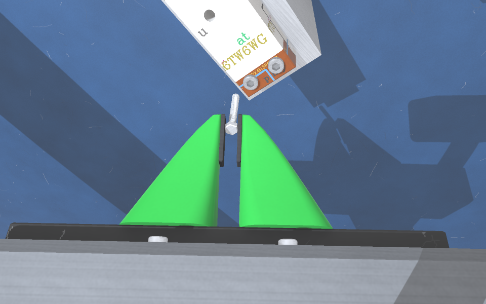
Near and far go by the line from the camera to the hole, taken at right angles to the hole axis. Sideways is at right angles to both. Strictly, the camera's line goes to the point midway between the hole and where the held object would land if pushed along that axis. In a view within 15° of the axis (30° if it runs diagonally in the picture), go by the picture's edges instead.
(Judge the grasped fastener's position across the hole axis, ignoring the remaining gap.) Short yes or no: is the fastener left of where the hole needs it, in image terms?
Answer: No

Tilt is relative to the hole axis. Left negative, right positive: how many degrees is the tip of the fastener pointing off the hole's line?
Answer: -3°

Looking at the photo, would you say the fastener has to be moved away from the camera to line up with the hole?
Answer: No

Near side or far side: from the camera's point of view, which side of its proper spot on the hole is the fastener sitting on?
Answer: Far side
